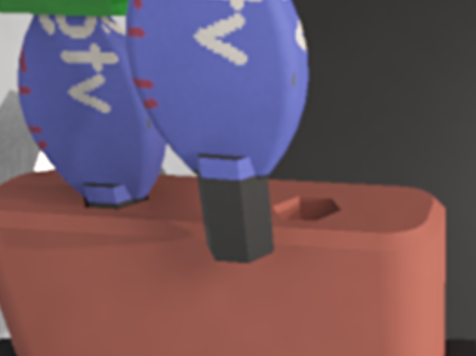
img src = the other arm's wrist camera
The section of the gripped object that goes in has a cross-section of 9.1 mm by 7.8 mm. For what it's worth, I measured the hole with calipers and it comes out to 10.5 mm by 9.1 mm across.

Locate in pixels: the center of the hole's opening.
x=307, y=208

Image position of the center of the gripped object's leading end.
x=240, y=249

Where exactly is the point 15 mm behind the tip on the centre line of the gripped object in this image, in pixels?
x=227, y=135

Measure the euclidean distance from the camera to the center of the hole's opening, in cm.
11.7 cm

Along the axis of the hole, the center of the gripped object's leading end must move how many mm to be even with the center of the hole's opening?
0.3 mm

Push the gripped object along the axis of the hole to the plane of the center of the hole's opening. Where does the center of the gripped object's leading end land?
x=241, y=251

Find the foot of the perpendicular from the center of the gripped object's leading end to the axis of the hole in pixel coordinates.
x=306, y=206

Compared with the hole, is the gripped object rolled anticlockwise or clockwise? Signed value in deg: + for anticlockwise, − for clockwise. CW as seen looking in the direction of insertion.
+2.3

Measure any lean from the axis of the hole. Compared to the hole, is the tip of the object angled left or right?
Left.

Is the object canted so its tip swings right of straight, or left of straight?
Left

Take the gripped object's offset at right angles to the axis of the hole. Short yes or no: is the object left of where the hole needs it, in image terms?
Yes

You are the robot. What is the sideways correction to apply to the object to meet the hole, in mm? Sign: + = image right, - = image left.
+9.7 mm

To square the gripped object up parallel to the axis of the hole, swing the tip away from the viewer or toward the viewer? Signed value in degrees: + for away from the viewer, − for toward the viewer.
-1.2

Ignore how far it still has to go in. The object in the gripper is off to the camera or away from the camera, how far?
To the camera, 13.8 mm.

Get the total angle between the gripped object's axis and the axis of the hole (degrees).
2.4
